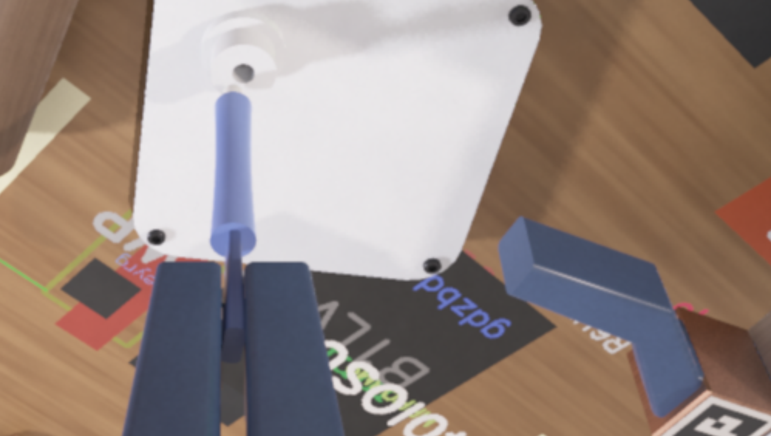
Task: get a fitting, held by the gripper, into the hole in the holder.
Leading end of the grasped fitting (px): x=233, y=90
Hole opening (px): x=243, y=73
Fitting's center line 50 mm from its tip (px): x=233, y=285
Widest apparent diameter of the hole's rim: 23 px
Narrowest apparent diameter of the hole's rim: 20 px
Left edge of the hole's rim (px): x=231, y=73
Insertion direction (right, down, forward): [0.00, -0.54, 0.84]
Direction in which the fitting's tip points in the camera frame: [0.00, -0.54, 0.84]
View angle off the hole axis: 31°
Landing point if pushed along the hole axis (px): x=233, y=86

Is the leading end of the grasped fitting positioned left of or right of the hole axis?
Left

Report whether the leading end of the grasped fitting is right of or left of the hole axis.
Left

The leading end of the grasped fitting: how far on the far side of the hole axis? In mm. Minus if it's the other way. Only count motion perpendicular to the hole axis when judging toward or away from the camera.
2.7
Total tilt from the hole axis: 0°
